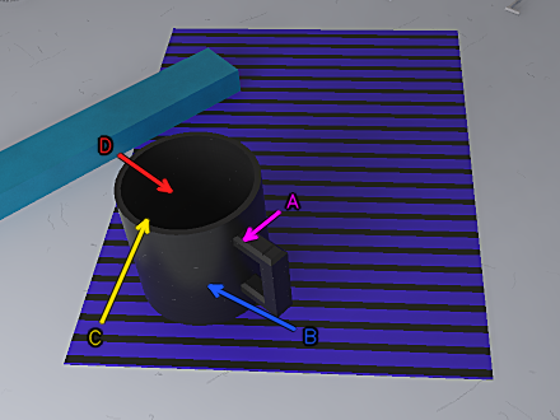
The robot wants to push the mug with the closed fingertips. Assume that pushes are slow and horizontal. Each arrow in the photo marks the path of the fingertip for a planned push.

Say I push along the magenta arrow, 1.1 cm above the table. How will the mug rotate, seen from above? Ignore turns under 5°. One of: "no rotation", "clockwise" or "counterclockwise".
no rotation

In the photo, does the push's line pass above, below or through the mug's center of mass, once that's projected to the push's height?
Through it

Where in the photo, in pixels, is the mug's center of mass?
[206, 241]
